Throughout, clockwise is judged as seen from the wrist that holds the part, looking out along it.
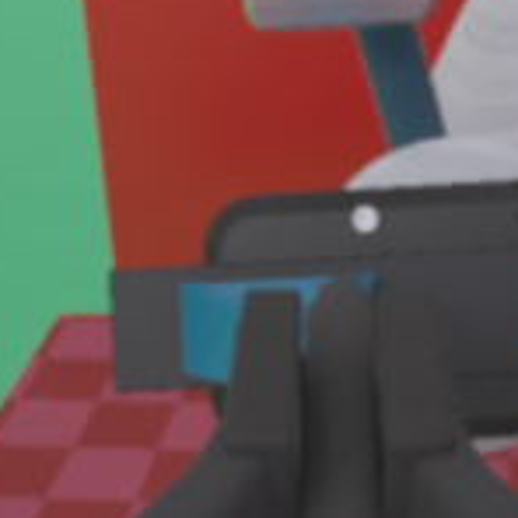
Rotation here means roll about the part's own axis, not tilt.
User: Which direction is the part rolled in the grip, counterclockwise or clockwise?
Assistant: Counterclockwise
